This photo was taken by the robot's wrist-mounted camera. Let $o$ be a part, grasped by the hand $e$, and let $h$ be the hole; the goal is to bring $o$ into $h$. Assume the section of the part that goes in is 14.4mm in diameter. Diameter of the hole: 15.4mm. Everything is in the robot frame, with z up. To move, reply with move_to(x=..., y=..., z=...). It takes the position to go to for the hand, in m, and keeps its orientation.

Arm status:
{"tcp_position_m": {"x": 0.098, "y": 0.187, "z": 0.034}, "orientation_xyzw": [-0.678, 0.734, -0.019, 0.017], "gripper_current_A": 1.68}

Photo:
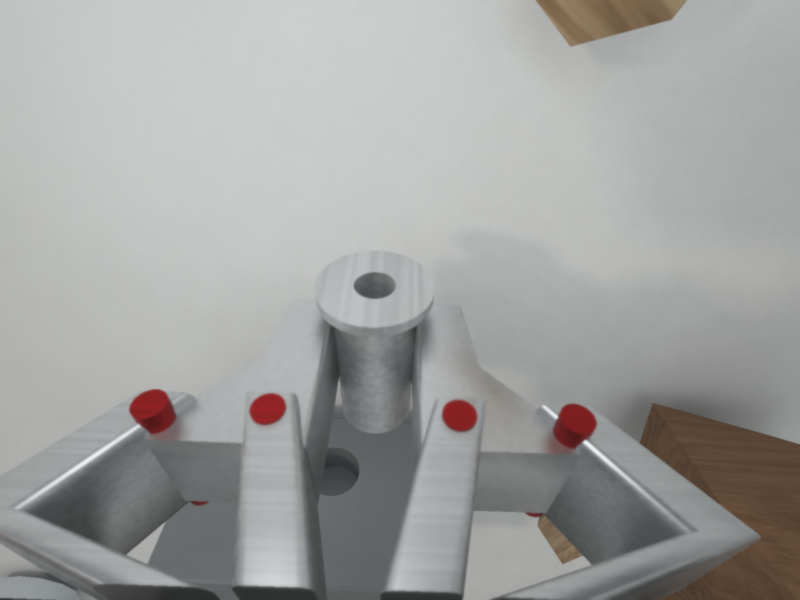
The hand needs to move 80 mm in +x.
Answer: move_to(x=0.178, y=0.187, z=0.034)
